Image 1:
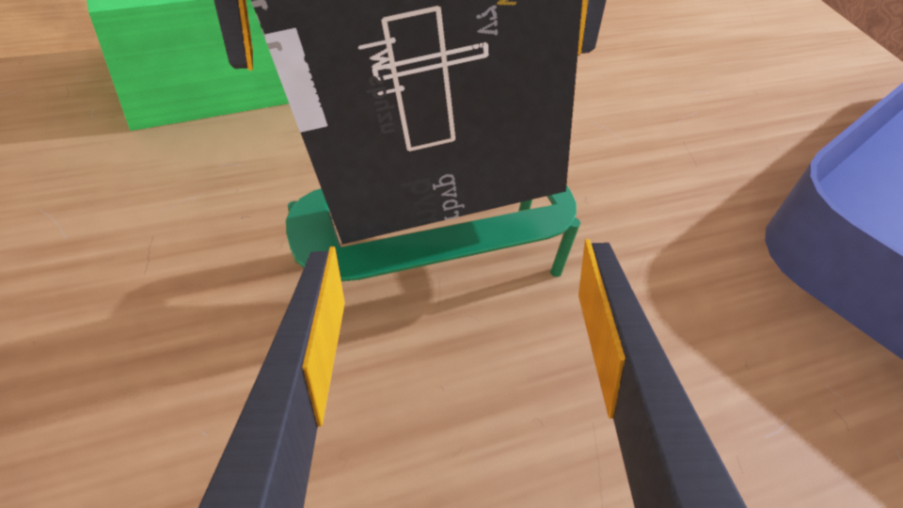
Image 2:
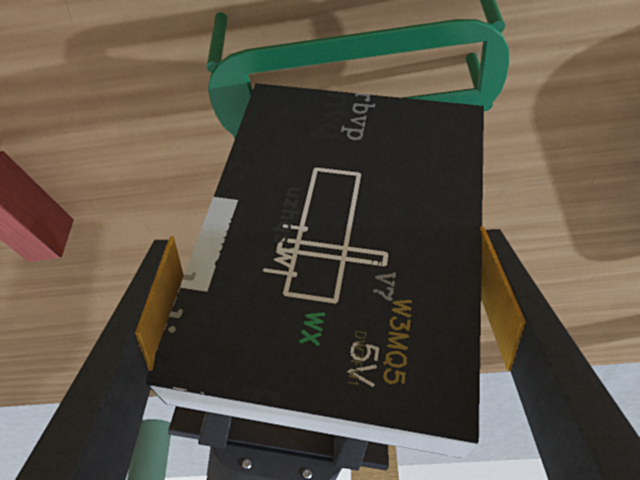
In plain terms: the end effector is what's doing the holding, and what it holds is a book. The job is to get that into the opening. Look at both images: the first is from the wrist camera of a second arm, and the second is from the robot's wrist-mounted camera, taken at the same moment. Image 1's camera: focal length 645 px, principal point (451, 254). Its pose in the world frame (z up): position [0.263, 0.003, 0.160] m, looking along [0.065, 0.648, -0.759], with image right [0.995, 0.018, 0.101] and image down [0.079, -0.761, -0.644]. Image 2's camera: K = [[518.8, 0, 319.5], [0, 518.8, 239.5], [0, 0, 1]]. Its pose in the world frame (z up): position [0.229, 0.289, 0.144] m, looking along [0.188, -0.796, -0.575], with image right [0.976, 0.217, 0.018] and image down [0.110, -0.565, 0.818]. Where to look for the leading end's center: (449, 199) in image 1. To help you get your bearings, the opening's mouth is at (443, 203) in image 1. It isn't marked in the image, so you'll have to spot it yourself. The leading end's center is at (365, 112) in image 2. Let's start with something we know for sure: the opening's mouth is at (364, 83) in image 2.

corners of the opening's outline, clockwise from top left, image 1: (327, 204), (532, 167), (553, 202), (340, 244)
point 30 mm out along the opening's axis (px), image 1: (451, 141)
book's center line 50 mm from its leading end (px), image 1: (434, 89)
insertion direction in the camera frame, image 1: [-0.10, 0.64, 0.76]
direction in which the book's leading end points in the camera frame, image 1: [0.09, 0.59, 0.81]
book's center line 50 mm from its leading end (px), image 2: (344, 222)
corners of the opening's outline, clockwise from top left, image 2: (247, 76), (484, 43), (478, 90), (260, 118)
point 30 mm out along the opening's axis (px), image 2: (371, 141)
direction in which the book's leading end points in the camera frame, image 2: [0.18, -0.83, 0.54]
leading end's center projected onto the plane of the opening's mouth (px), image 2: (364, 97)
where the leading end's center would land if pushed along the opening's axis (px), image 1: (447, 215)
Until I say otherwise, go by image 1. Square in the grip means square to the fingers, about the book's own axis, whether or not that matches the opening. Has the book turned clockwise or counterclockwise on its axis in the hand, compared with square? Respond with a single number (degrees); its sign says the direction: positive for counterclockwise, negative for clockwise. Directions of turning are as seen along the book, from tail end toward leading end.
0
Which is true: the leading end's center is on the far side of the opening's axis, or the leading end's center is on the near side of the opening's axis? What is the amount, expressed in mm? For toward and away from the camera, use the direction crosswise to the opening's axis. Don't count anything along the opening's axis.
near side, 6.1 mm
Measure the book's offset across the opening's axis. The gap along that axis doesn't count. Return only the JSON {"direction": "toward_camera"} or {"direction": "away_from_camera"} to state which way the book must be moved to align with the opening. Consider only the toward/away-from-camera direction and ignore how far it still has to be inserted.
{"direction": "away_from_camera"}
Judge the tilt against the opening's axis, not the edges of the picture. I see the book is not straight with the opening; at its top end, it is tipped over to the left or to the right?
It is tipped to the left.
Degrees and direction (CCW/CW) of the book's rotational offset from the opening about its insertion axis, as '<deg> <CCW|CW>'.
7 CW
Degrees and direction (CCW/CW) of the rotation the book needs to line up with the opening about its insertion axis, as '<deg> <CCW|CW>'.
7 CCW
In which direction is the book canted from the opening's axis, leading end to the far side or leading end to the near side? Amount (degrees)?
far side, 5°
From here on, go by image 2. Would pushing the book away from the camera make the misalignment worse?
Yes
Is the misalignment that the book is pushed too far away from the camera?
Yes
